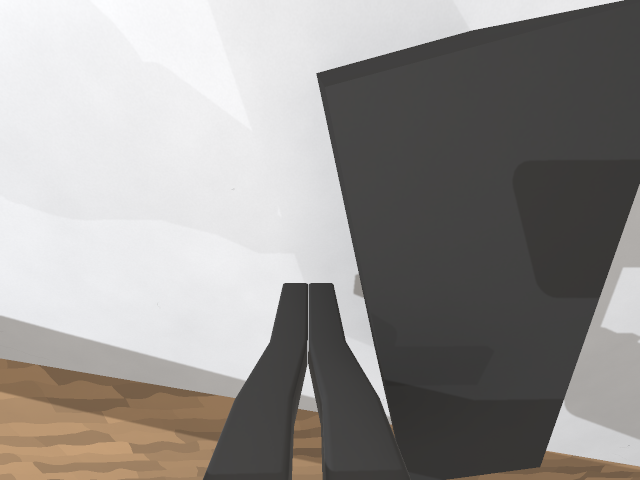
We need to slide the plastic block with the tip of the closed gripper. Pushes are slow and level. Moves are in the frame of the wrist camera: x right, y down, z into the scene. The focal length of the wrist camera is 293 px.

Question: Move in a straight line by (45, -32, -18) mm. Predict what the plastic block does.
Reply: It slides, and turns clockwise by about 30° (seen from above).
